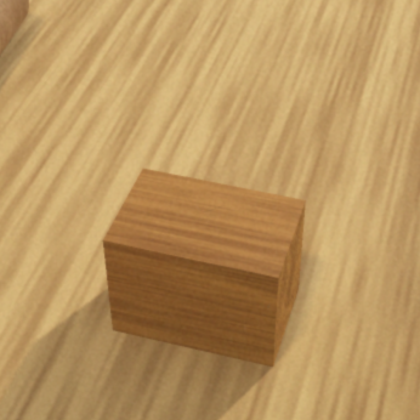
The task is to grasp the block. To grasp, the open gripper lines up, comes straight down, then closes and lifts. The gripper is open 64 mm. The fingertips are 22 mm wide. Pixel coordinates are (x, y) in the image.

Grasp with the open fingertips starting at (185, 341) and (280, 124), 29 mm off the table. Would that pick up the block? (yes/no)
no
